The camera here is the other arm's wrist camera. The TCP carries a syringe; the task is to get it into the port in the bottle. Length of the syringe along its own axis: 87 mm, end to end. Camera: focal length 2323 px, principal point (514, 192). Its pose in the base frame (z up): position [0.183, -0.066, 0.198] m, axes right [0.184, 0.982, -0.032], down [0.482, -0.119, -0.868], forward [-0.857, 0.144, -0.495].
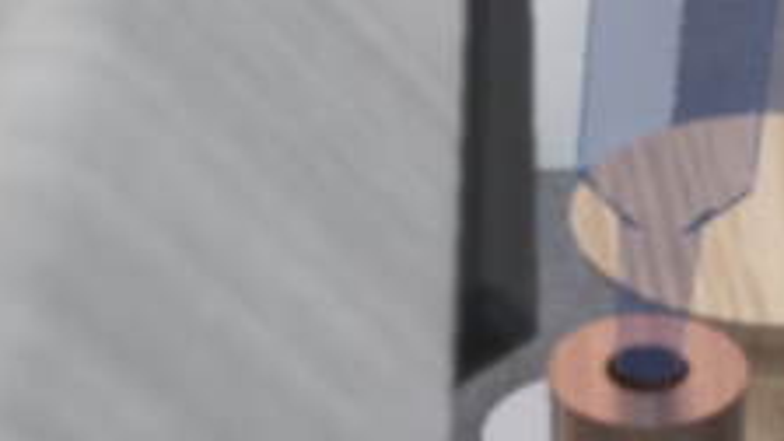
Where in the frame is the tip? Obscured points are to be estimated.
(646, 363)

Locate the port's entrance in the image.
(646, 368)

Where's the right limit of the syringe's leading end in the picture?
(680, 366)

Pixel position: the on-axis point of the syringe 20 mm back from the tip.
(676, 72)

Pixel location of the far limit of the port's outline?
(646, 344)

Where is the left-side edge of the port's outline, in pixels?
(602, 368)

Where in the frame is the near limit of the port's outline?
(647, 393)

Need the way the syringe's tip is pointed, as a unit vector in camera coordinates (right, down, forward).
[-0.06, 0.89, 0.45]

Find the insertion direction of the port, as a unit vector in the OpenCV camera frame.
[0.03, 0.87, 0.50]

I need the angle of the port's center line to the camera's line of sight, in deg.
55.9 degrees

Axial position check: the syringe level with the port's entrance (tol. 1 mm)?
yes

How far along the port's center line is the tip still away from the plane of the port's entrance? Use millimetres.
0.4 mm

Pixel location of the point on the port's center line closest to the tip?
(646, 363)

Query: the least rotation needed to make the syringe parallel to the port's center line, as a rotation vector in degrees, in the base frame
[6, 2, 0]

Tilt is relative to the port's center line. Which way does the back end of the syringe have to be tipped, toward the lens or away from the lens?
Toward the lens

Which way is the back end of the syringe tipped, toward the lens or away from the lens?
Away from the lens

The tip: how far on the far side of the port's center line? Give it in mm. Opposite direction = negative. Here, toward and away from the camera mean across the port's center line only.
0.0

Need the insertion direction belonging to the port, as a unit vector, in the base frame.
[0.00, 0.00, -1.00]

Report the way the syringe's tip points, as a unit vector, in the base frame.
[0.03, -0.10, -0.99]

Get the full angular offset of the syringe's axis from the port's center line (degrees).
6.1 degrees
